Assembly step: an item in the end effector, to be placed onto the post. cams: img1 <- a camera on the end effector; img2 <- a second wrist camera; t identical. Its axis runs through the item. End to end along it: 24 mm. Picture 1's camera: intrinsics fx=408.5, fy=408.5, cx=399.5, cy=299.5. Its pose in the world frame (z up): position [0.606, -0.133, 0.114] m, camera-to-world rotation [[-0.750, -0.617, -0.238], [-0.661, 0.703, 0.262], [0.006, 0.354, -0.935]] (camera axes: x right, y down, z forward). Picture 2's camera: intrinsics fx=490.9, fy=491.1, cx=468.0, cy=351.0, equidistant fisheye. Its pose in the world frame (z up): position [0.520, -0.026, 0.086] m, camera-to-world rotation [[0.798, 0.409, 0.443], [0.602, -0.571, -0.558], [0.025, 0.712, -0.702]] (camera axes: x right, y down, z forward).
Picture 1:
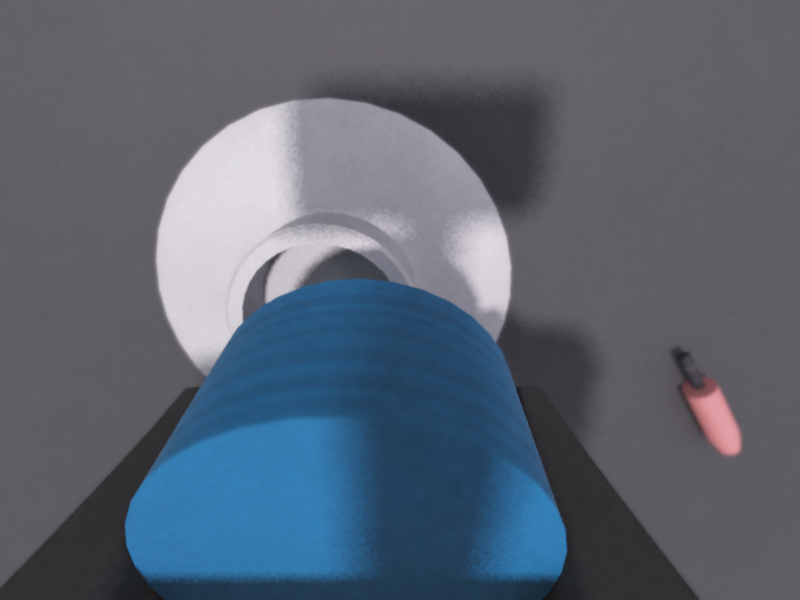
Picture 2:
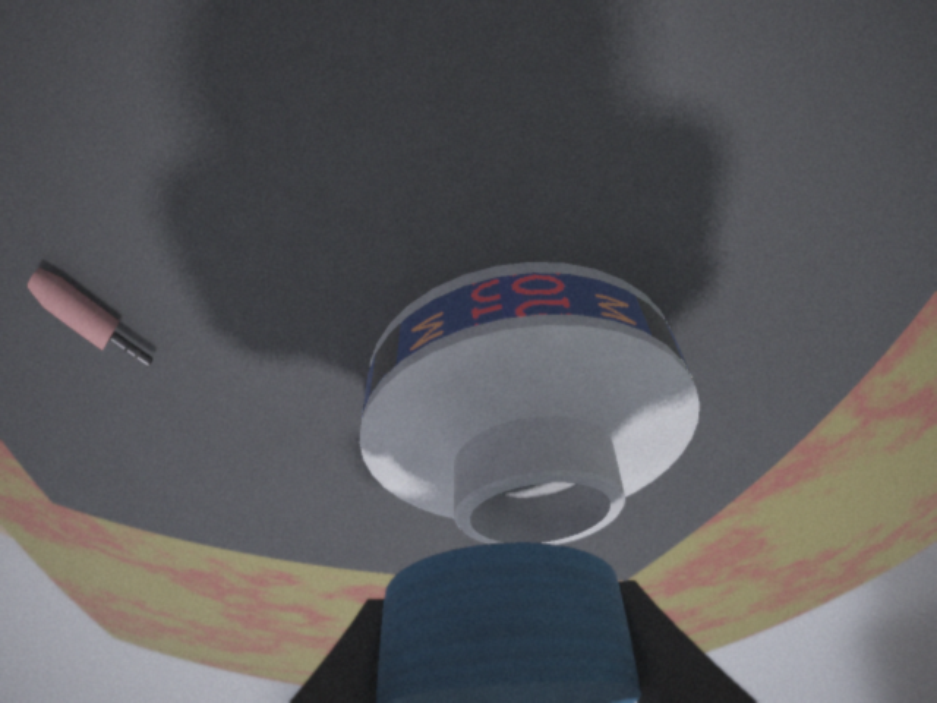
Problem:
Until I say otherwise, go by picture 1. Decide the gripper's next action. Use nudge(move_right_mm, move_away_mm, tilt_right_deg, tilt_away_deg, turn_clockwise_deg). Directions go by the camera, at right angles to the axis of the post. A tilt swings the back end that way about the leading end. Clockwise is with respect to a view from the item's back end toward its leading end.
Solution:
nudge(-11.1, -2.7, -2, -9, 0)
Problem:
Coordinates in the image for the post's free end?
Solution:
[323, 321]
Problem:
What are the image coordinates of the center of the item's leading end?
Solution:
[365, 406]
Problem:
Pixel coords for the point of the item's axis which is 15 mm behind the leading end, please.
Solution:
[357, 492]
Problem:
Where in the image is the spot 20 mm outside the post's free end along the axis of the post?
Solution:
[301, 373]
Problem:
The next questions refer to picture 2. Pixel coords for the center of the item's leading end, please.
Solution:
[501, 601]
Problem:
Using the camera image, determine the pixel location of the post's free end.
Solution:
[540, 517]
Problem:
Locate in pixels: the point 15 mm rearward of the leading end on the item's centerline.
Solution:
[506, 670]
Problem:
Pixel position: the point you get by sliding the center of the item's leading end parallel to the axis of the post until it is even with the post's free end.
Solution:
[496, 510]
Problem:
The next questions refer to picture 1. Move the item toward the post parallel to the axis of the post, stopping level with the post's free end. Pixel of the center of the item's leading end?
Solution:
[373, 346]
